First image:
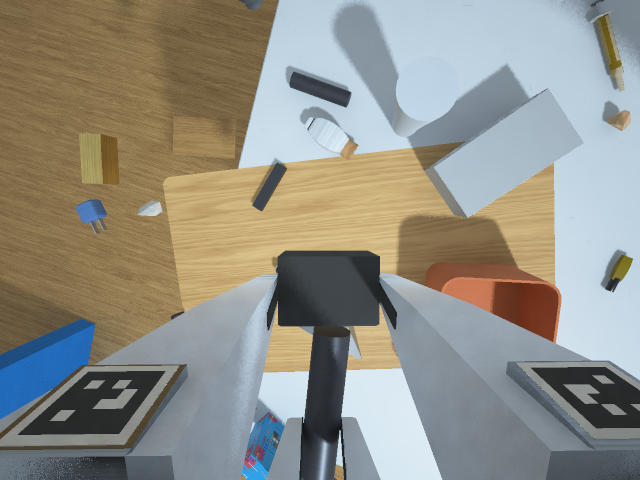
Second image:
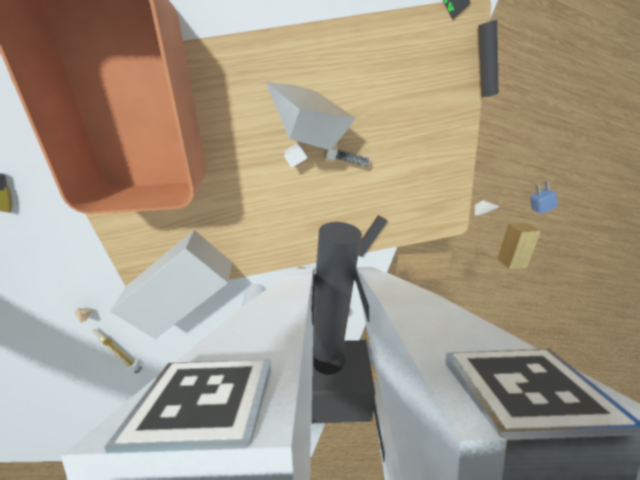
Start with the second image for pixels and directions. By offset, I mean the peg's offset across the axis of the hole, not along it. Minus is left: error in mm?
-1 mm
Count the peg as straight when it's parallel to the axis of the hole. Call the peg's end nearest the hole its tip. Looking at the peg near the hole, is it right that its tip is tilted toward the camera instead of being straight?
Yes
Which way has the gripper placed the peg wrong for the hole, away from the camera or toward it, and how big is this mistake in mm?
Away from the camera, 2 mm.
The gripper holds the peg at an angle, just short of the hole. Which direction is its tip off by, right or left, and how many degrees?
Left, 6 degrees
